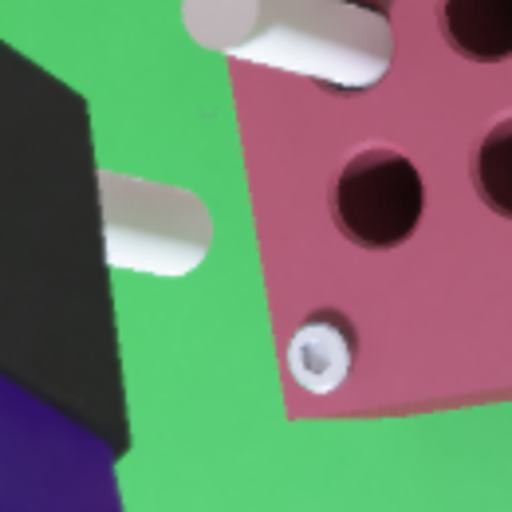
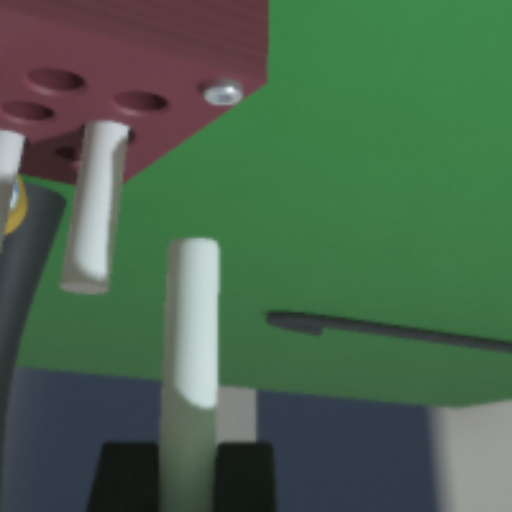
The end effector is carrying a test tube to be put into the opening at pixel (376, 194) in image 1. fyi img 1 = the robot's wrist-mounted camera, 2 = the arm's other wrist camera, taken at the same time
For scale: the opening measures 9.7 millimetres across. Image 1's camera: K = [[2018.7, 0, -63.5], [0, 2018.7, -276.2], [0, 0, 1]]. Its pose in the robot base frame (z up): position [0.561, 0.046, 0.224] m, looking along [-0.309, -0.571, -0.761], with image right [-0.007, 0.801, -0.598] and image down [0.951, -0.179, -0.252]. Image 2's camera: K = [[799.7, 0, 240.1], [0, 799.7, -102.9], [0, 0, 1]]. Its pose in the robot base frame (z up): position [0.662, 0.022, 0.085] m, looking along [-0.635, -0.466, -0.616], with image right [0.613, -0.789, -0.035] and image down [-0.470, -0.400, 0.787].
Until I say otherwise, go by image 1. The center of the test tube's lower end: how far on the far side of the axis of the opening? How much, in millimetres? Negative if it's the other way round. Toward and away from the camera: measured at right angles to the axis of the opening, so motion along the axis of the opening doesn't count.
9
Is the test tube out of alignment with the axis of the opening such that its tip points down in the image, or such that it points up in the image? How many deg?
down, 3°
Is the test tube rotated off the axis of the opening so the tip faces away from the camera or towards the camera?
towards
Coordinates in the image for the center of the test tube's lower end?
(180, 232)
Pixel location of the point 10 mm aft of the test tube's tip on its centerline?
(117, 219)
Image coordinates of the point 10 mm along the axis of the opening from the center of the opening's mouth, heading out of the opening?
(332, 187)
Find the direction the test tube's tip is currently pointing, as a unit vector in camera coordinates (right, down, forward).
[0.67, 0.30, 0.68]
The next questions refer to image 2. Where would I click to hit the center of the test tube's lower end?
(193, 241)
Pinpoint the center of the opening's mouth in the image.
(139, 104)
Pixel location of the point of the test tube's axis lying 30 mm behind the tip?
(187, 466)
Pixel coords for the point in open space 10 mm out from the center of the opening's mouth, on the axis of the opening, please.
(133, 159)
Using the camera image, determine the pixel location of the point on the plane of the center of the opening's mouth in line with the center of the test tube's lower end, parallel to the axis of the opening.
(202, 112)
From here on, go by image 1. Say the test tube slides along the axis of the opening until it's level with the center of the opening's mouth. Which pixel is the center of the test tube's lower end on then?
(287, 245)
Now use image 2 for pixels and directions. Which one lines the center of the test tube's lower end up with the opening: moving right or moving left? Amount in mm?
left, 11 mm
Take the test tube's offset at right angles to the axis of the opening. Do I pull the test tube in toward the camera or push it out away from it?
Pull it in toward the camera, 1 mm.
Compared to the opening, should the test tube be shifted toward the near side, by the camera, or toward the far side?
Toward the near side, 1 mm.
